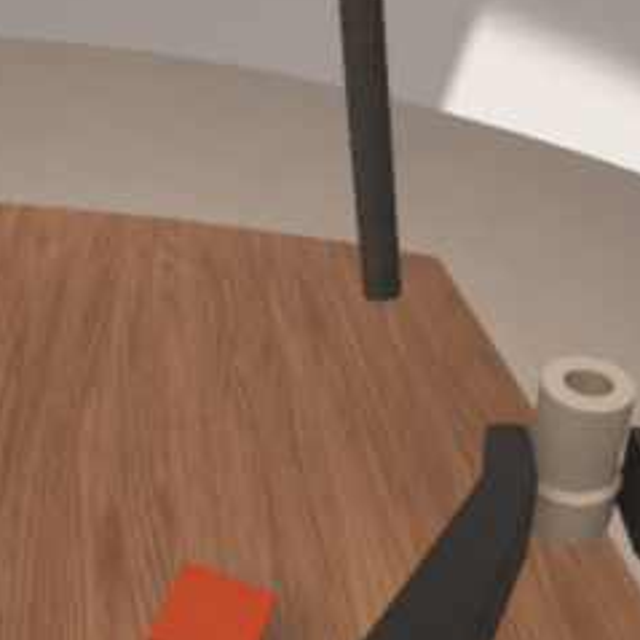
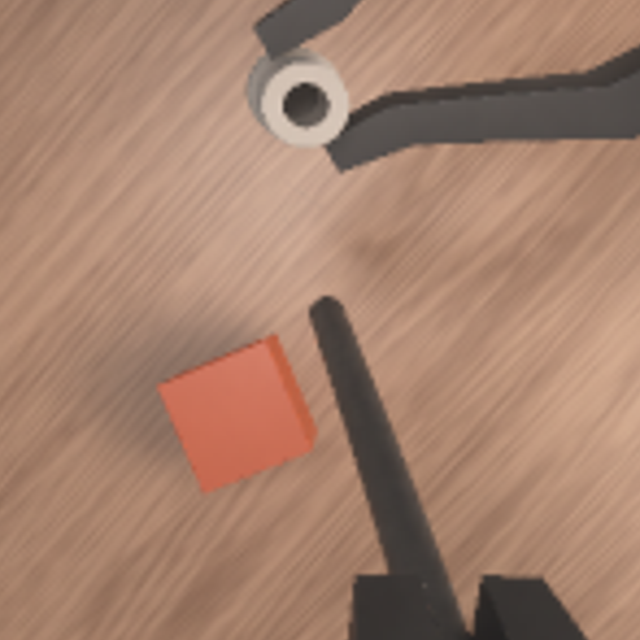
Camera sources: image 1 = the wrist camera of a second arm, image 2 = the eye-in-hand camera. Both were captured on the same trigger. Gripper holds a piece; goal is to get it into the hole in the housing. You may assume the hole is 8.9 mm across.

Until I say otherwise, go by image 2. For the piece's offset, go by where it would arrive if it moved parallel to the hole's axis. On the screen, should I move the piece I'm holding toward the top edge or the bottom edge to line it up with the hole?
top
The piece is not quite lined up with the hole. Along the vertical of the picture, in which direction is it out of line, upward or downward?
Downward
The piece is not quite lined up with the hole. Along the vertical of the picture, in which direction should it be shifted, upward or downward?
Upward
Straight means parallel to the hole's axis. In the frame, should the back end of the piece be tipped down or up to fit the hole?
up
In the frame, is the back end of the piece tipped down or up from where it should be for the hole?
down
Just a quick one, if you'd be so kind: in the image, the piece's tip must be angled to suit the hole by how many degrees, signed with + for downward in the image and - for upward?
+4°
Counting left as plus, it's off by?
-5.2 mm
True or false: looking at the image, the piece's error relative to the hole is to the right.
True
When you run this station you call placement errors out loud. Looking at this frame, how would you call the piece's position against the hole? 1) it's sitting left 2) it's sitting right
2
